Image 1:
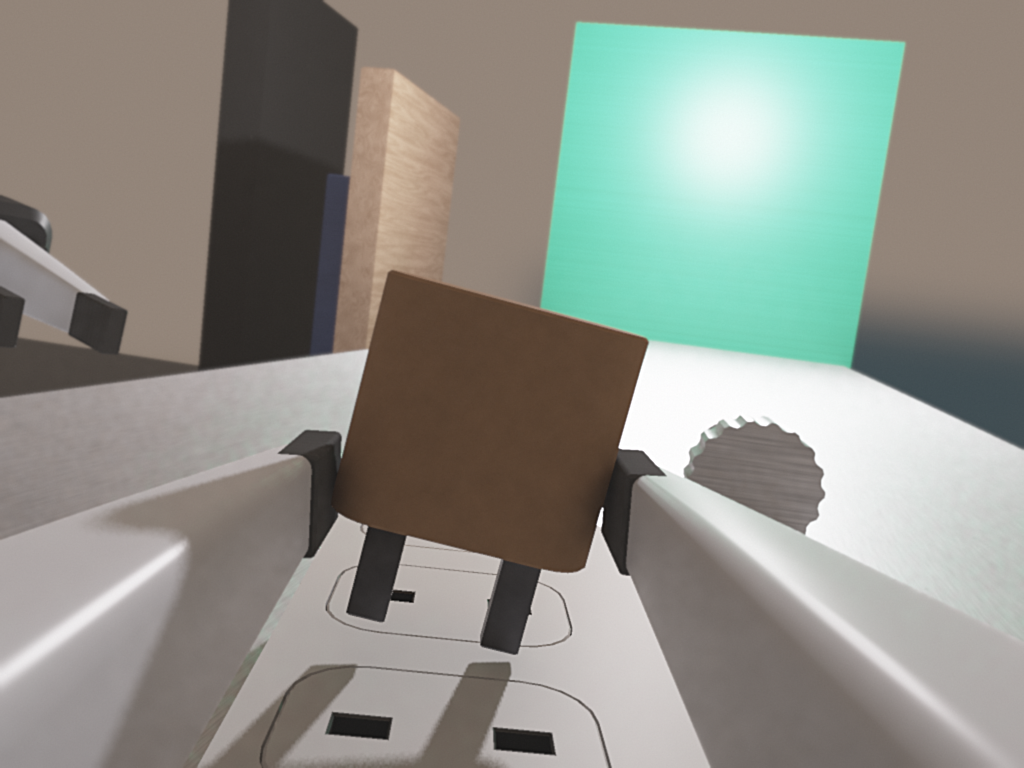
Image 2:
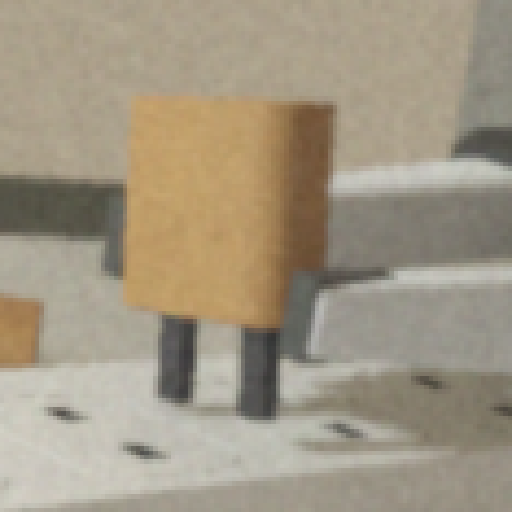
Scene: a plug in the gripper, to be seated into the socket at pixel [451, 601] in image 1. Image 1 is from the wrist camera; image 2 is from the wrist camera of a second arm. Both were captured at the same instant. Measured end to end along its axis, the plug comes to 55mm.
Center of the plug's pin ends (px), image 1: (432, 631)
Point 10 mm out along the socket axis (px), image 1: (457, 549)
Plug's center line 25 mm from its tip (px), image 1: (471, 485)
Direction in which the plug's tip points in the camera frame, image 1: [-0.26, 0.96, 0.11]
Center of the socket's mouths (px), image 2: (103, 432)
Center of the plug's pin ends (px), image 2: (214, 410)
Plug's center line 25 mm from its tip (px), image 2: (222, 270)
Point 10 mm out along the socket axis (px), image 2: (111, 376)
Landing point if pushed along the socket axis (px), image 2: (212, 427)
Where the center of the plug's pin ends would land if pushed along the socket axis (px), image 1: (430, 650)
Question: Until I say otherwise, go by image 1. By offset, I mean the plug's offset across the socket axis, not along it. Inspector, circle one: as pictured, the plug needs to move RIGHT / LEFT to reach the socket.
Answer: Right
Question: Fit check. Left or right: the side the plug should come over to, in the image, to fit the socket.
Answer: Right
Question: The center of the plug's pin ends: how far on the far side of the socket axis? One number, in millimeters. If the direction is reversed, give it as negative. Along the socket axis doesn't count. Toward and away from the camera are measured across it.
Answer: -22.7
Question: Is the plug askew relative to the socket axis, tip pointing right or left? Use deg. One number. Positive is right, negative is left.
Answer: -8
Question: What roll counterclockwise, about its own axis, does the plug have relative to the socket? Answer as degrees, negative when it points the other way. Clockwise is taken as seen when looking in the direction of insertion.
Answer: -1
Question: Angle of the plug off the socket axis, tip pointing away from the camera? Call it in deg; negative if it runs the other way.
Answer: 0
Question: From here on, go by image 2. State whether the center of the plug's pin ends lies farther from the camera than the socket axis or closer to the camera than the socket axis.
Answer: Farther
